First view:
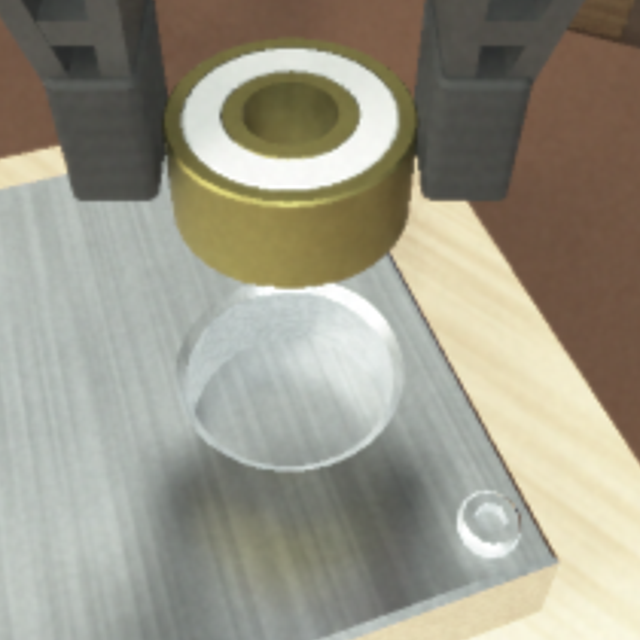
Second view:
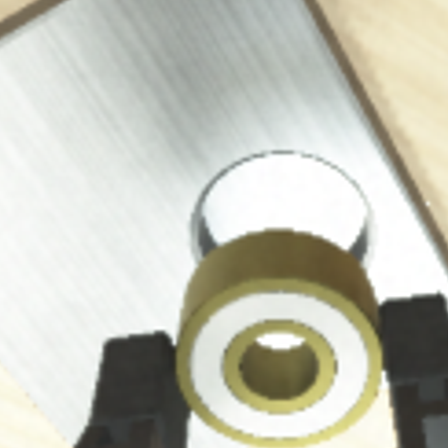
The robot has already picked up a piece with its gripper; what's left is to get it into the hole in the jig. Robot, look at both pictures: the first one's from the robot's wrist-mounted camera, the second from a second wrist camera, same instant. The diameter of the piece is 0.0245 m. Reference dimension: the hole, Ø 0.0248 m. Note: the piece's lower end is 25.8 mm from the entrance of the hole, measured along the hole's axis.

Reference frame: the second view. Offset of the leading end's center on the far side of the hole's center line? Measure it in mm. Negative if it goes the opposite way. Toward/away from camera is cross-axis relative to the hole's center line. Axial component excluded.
-3.0
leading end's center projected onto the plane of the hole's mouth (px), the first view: (293, 346)
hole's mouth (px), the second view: (283, 239)
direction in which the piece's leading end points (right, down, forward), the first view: [0.00, 0.73, 0.68]
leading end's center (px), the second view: (280, 315)
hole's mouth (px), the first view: (289, 366)
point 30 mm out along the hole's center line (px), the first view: (286, 188)
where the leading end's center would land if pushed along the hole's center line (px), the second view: (282, 220)
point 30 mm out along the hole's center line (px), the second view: (281, 354)
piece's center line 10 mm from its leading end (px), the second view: (279, 360)
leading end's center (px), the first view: (291, 197)
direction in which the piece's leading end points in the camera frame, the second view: [-0.01, -0.56, 0.83]
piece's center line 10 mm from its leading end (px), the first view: (290, 124)
